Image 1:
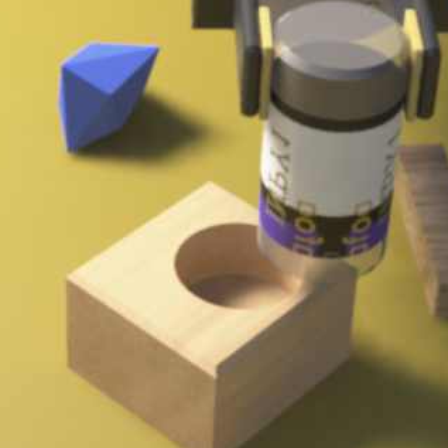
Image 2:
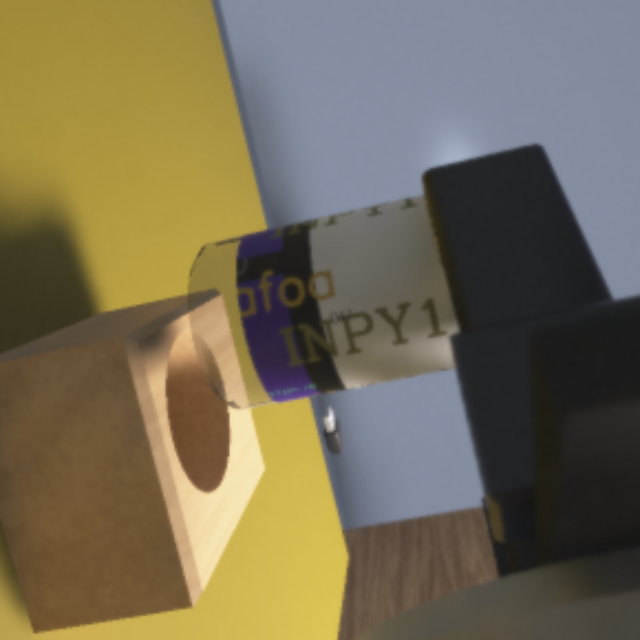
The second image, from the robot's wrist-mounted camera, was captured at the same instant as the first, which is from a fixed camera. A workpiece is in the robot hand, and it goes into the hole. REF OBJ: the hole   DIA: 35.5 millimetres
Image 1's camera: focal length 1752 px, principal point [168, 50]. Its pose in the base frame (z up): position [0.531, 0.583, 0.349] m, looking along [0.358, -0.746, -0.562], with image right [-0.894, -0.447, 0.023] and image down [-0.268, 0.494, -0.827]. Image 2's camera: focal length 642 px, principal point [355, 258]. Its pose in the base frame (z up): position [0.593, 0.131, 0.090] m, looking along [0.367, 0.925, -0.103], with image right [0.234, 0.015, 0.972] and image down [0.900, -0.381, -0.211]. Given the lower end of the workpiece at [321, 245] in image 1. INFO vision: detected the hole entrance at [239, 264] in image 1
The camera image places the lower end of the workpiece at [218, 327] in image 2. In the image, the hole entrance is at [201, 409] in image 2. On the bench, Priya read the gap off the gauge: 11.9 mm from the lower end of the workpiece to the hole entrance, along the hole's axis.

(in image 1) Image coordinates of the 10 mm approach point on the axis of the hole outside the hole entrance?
[241, 236]

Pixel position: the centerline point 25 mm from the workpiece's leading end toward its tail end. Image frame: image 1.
[328, 170]

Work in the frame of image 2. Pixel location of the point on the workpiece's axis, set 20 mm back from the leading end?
[313, 307]

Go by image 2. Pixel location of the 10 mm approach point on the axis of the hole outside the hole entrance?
[244, 401]

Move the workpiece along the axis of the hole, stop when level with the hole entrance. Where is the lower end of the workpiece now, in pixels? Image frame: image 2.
[162, 338]

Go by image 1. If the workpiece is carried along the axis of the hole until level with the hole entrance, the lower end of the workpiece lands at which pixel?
[317, 279]

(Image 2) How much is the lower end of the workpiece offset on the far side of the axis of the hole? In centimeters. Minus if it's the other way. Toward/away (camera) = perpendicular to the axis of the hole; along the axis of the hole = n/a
-1.4
